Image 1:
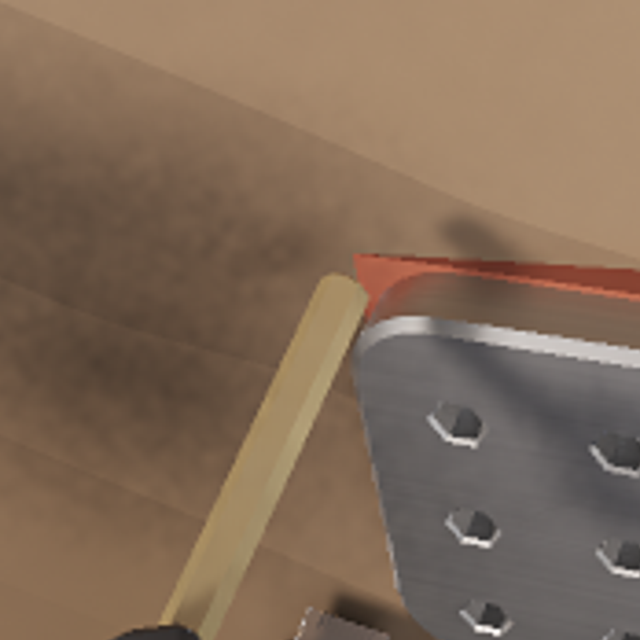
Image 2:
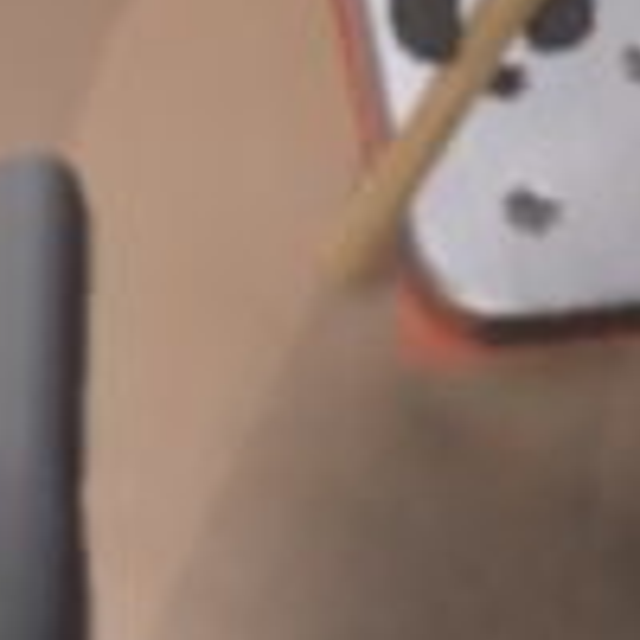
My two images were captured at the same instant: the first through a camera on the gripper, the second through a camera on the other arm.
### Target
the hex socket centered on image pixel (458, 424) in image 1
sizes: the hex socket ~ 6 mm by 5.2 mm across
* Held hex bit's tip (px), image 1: (346, 285)
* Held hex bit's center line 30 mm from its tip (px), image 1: (221, 555)
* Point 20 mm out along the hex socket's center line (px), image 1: (392, 567)
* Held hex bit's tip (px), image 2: (343, 268)
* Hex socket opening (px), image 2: (532, 209)
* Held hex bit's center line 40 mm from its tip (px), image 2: (474, 55)
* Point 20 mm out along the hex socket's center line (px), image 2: (550, 99)
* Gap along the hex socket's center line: 4 mm
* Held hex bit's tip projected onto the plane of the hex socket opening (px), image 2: (341, 289)
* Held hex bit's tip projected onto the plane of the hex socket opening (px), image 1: (361, 258)
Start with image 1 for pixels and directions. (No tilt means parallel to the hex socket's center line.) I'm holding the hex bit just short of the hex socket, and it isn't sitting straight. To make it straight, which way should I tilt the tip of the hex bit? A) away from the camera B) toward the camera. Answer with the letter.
A
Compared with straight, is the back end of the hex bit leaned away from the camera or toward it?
Away from the camera
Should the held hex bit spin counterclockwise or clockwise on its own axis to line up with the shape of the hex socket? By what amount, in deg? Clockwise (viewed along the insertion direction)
Unclear from this view: probably between 9° counterclockwise and 38° counterclockwise. A closer look or another angle would help.
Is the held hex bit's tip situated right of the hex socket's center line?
No
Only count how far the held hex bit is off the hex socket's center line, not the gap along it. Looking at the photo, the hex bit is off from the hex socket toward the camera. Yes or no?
Yes
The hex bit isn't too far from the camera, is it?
No, it isn't.
